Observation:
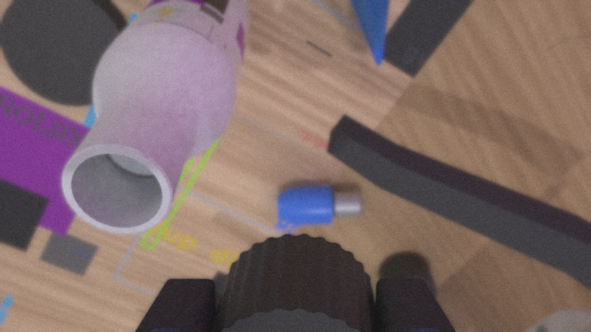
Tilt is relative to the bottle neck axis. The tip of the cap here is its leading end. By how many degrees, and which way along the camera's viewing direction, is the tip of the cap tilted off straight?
4° away from the camera

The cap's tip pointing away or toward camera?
away

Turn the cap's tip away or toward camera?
toward

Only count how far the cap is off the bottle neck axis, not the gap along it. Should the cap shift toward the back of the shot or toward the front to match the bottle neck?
Toward the front

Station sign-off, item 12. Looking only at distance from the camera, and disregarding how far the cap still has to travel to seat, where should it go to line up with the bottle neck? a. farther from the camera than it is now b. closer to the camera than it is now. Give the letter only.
b

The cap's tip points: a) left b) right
b

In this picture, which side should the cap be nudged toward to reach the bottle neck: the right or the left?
It should be nudged toward the left.

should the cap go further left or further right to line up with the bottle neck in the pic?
further left

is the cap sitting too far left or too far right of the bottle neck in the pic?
too far right
